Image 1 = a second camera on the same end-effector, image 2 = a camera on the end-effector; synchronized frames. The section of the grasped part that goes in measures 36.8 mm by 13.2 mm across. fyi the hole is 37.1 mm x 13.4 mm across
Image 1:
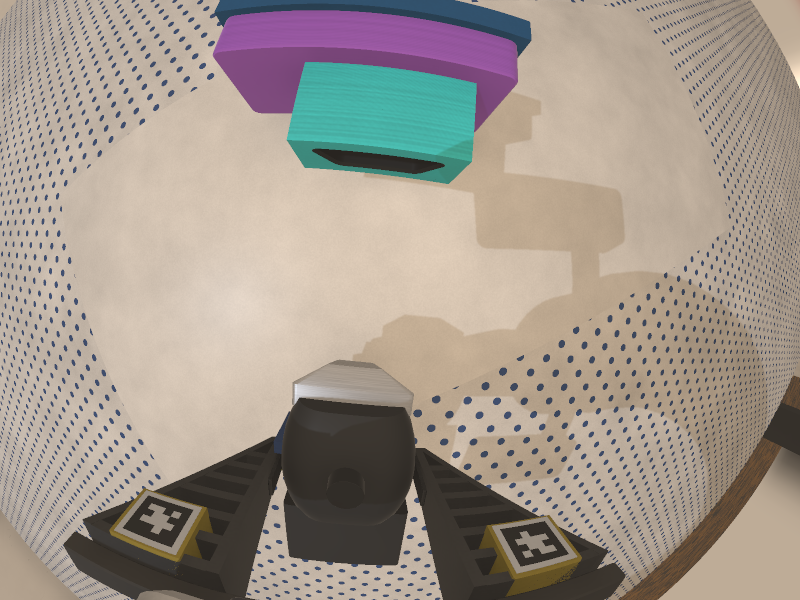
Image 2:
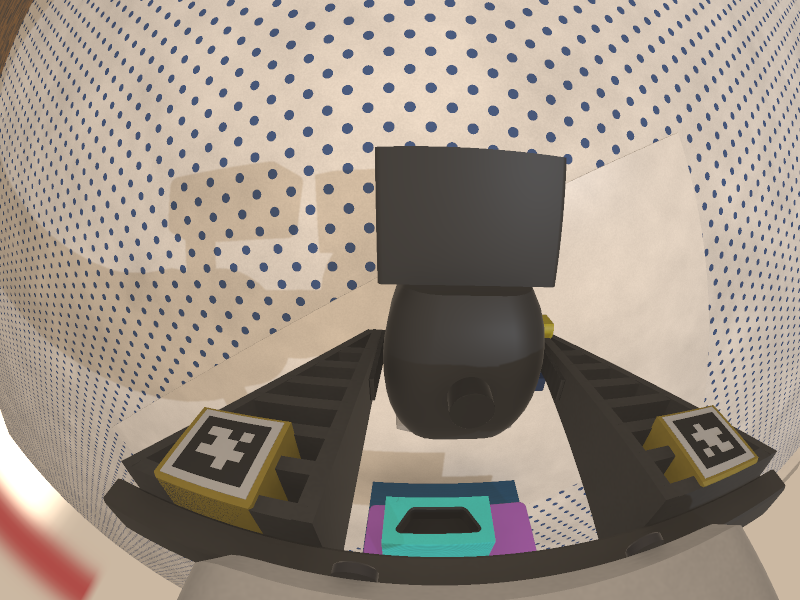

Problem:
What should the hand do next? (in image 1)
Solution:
It's lined up and straight, so push it straight in.
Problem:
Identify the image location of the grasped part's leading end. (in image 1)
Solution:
[355, 363]
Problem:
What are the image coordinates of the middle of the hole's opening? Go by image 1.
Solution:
[377, 162]
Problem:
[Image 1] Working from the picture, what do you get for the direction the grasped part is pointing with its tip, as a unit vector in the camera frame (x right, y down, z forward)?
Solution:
[0.11, -0.99, -0.10]
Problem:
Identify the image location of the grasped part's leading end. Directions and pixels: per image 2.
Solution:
[451, 429]
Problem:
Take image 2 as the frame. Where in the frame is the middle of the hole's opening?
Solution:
[438, 520]
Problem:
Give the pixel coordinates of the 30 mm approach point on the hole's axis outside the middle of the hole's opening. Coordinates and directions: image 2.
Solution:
[444, 484]
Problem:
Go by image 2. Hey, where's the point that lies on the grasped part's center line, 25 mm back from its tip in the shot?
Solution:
[458, 369]
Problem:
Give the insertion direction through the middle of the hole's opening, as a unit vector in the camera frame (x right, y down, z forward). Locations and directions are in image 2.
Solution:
[0.01, 0.93, 0.37]
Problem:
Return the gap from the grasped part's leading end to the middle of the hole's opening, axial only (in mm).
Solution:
62
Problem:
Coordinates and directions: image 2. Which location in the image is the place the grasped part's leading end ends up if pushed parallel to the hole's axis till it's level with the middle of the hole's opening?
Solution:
[438, 520]
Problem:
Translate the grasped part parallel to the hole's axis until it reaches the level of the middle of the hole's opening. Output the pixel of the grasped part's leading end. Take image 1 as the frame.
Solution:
[377, 162]
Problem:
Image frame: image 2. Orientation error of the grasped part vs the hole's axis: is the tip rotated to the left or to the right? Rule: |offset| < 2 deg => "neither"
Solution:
neither
